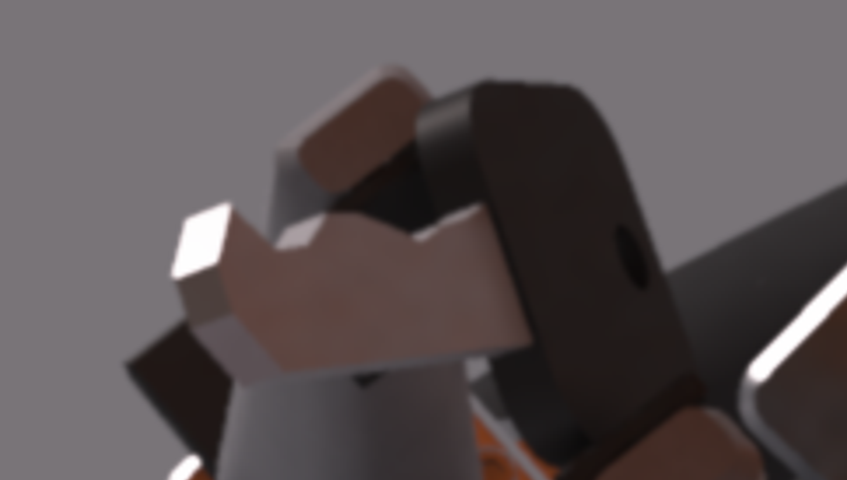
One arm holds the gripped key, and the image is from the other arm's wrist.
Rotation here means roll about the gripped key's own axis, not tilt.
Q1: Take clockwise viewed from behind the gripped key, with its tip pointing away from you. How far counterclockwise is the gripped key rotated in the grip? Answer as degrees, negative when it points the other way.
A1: 24
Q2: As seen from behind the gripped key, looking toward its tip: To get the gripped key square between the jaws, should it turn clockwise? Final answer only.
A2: yes
